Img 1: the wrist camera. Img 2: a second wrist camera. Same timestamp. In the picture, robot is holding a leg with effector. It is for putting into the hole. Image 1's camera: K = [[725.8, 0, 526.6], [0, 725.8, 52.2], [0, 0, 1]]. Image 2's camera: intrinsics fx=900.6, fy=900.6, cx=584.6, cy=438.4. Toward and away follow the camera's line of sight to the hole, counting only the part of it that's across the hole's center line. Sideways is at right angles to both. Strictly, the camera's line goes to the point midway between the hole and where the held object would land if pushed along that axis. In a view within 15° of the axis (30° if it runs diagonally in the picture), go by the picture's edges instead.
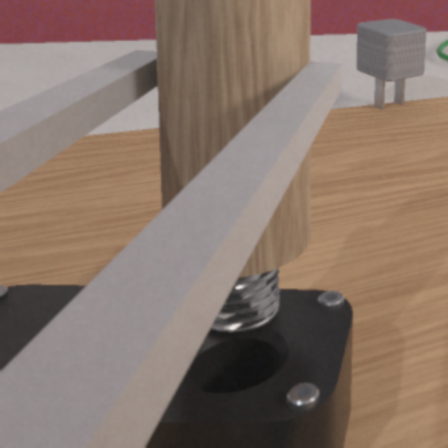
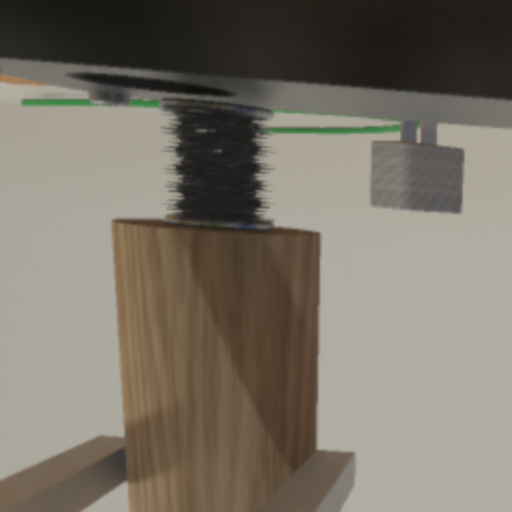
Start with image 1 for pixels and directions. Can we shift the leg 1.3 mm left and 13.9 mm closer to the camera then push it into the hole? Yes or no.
Yes. It's already straight, so go ahead.
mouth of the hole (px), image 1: [235, 357]
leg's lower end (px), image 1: [240, 312]
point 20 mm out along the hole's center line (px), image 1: [233, 267]
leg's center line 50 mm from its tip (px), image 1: [237, 91]
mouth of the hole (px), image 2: [153, 85]
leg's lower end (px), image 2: [217, 104]
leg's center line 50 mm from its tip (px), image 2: [224, 439]
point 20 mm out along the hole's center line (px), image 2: [159, 242]
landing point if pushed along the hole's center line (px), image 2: [217, 99]
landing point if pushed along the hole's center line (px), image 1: [241, 315]

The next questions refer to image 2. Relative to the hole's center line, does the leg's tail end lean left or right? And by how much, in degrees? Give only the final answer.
0°

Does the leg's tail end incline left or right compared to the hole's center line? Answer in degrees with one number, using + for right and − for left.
0
